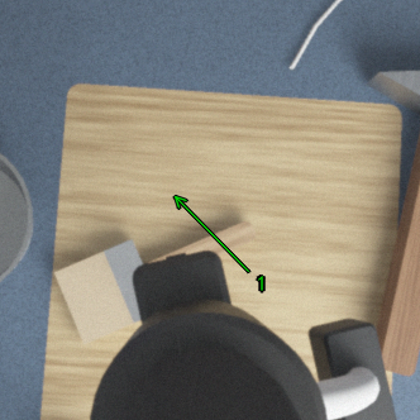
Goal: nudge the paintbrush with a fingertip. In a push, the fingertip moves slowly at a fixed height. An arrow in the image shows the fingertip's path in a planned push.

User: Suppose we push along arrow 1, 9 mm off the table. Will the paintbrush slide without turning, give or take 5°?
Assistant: No.
